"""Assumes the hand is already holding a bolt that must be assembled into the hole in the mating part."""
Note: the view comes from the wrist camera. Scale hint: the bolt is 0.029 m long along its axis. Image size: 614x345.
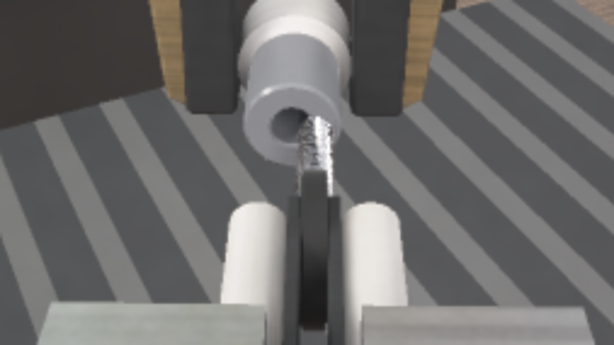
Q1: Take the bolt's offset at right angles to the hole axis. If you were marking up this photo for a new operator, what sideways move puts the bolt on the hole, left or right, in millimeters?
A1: Left, 3 mm

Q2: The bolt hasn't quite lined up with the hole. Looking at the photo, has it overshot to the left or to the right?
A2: It has overshot to the right.

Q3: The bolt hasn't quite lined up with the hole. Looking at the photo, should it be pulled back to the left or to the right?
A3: It should be pulled back to the left.
